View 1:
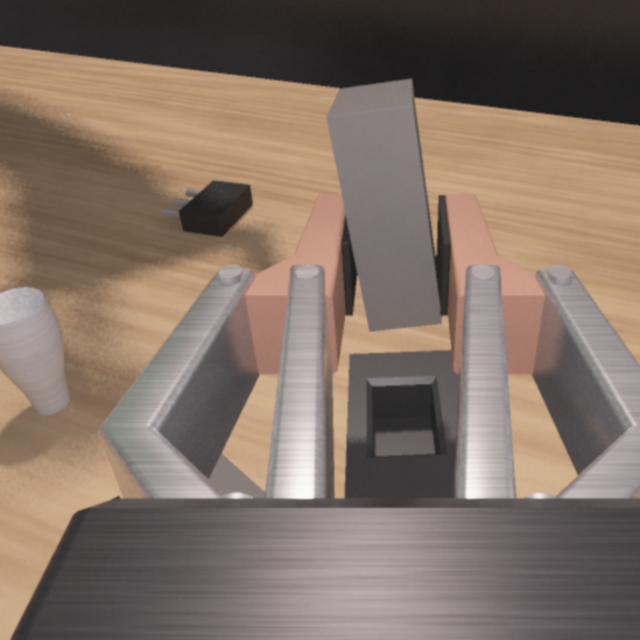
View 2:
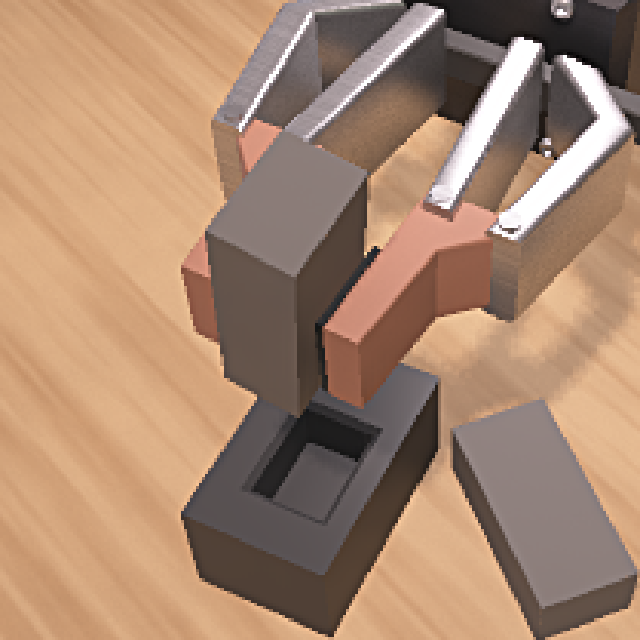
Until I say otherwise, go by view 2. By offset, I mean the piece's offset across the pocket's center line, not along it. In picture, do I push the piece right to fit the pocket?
Yes

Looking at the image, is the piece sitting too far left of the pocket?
Yes

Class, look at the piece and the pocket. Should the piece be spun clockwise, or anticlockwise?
anticlockwise

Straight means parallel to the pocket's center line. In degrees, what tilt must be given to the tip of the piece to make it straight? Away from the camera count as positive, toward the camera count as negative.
-9°

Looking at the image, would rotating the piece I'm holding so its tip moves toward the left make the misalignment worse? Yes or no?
Yes
